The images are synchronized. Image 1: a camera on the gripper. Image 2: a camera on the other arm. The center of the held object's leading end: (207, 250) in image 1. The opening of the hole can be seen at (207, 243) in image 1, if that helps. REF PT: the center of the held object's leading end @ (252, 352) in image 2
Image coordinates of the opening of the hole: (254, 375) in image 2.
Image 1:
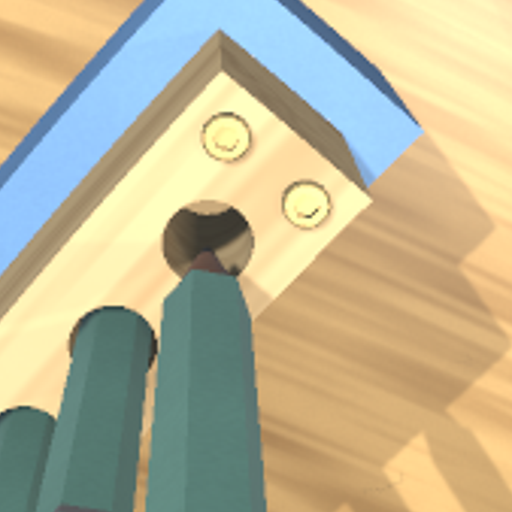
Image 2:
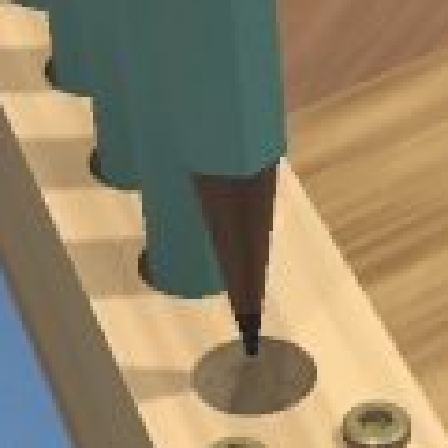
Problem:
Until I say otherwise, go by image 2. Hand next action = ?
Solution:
It's lined up and straight, so push it straight in.
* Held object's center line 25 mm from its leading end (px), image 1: (207, 320)
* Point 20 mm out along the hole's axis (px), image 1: (207, 296)
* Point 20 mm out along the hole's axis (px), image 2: (235, 184)
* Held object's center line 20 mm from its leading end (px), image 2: (232, 158)
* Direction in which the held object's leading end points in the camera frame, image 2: [-0.02, 0.72, 0.70]
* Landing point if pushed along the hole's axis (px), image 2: (254, 374)
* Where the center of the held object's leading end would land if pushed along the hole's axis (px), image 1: (207, 244)

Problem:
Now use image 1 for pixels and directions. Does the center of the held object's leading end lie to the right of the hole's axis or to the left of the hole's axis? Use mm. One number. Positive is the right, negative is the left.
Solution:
-0.1

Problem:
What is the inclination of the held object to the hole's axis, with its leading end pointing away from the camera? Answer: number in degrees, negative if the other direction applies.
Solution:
0
